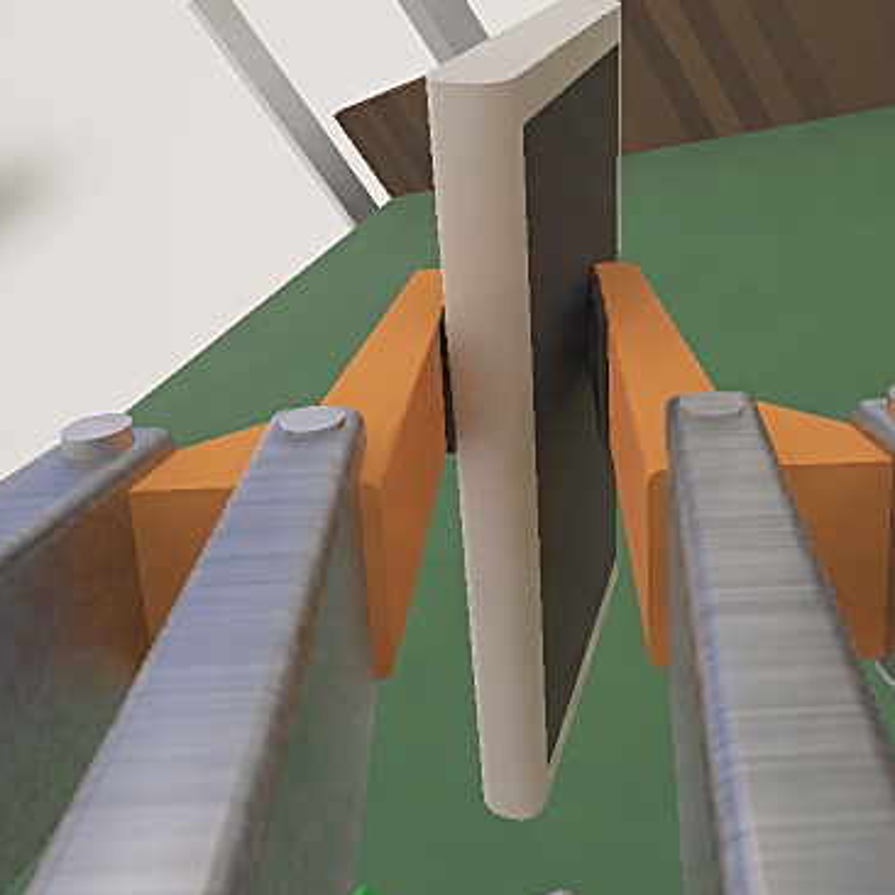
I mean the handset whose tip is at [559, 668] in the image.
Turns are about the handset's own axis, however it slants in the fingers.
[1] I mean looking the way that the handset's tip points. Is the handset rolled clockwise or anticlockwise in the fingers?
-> clockwise

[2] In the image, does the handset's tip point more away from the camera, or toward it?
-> away

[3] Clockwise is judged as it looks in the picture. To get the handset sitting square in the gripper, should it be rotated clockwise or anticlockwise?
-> anticlockwise

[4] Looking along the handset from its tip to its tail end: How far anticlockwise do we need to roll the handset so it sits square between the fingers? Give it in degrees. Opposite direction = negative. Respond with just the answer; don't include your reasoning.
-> -18

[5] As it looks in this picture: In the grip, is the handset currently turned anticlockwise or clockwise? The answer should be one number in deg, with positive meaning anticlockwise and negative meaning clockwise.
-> -18
